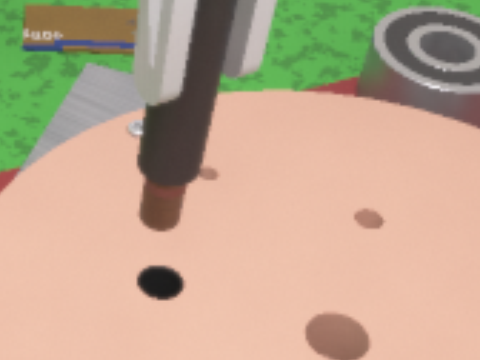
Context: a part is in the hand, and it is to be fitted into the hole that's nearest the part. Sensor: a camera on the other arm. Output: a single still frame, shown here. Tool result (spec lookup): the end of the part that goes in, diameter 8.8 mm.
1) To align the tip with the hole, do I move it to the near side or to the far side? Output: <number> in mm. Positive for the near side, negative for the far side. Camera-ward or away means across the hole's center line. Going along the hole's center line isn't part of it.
0.3

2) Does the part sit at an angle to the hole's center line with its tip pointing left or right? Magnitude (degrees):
1° left
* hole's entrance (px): (160, 282)
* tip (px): (159, 217)
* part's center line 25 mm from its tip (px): (176, 124)
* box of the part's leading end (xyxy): [139, 204, 178, 231]
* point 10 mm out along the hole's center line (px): (166, 251)
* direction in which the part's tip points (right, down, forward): [-0.05, 0.68, 0.73]
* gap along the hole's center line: 19.4 mm
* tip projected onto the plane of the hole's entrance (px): (148, 279)
